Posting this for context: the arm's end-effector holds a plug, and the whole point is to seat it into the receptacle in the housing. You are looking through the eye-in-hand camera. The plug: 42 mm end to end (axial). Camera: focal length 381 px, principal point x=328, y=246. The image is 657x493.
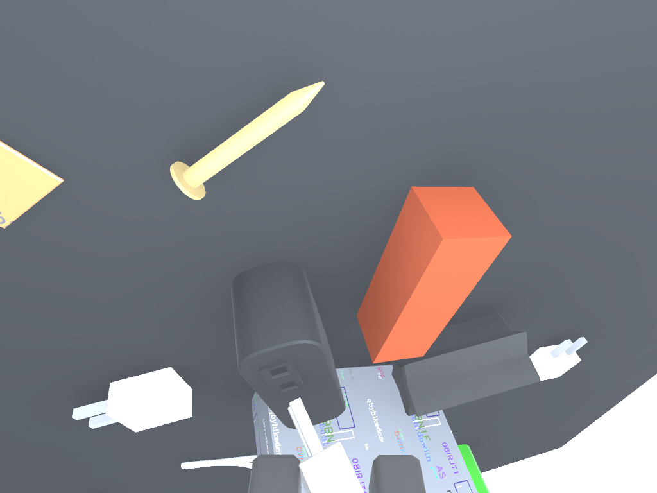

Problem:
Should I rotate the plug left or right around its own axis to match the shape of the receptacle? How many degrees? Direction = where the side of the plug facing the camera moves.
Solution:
left, 12°

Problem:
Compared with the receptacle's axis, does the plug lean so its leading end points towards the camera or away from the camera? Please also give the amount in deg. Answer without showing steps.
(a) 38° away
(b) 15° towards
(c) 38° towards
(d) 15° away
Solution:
b

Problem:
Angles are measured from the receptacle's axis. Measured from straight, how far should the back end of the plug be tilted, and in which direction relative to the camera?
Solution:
15°, toward the camera

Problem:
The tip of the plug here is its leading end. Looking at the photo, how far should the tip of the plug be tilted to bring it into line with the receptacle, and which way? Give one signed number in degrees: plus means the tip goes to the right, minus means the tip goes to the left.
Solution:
14°

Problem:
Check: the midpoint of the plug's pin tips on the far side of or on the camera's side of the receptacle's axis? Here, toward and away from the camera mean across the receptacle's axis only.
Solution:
far side

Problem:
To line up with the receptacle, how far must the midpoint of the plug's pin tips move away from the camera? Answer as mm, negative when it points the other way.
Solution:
-10.0

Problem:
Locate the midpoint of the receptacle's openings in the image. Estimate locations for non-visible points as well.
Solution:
x=283, y=380

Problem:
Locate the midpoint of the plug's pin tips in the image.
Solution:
x=293, y=403

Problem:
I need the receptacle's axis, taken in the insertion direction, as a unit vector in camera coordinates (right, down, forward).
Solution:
[-0.24, -0.72, 0.65]

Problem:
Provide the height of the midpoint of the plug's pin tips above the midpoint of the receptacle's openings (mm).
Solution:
4.2 mm

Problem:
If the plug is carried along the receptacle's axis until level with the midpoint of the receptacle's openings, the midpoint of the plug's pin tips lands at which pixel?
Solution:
x=291, y=391

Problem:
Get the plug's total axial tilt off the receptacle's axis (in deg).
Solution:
20°
